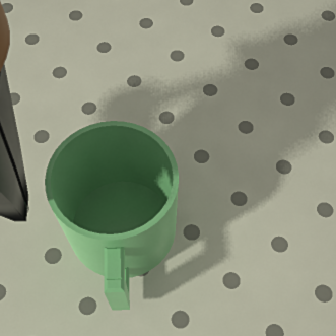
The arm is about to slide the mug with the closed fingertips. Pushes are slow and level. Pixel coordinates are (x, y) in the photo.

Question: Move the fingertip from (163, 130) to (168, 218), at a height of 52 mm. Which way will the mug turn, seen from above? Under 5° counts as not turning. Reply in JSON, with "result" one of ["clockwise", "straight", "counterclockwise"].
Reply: {"result": "clockwise"}
